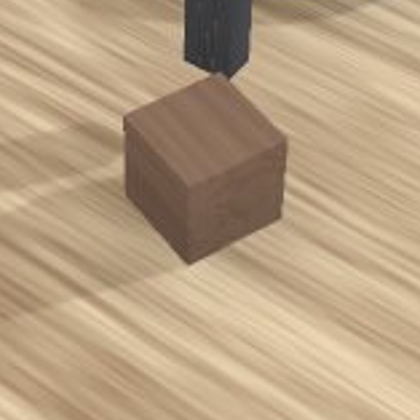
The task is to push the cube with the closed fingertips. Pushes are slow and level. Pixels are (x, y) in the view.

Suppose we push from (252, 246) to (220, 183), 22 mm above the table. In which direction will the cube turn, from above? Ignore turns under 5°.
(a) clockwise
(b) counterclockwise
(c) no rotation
c
